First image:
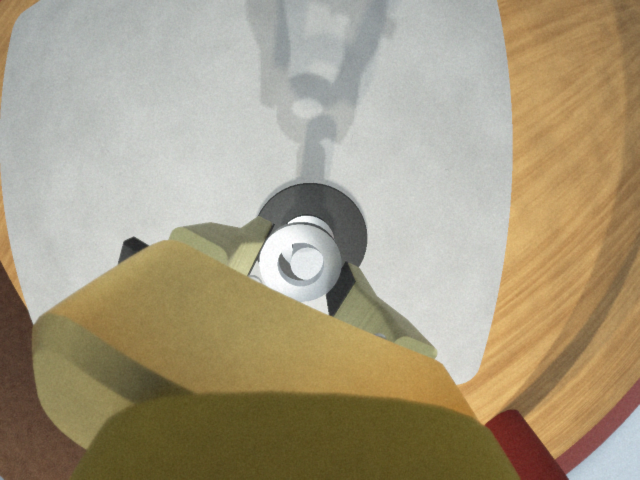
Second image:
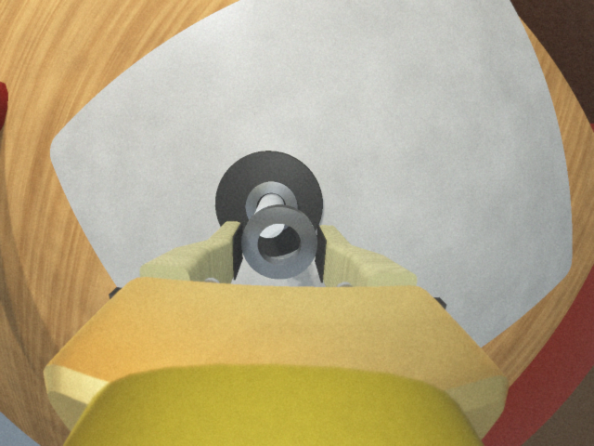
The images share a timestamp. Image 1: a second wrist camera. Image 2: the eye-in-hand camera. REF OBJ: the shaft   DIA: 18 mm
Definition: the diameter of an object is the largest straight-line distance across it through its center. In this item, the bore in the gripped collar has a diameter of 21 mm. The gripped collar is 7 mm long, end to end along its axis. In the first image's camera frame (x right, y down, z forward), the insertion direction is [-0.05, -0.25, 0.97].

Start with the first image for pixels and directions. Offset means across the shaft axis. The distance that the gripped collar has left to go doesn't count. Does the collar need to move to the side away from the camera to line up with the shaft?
Yes
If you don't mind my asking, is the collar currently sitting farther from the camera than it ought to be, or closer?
closer
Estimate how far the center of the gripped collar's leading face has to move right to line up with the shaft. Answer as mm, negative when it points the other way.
3.4
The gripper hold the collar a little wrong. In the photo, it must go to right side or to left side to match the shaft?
Right side
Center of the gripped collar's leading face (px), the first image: [300, 259]
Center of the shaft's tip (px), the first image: [307, 264]
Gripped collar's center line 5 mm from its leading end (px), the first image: [300, 263]
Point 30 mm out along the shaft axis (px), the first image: [308, 286]
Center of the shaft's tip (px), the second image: [268, 222]
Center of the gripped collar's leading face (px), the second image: [279, 240]
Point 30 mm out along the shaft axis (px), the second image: [265, 239]
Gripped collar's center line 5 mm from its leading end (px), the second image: [279, 243]
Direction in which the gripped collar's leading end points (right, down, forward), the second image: [-0.05, -0.25, 0.97]
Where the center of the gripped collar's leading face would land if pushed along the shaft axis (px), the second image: [279, 231]
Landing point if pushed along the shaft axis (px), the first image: [301, 250]
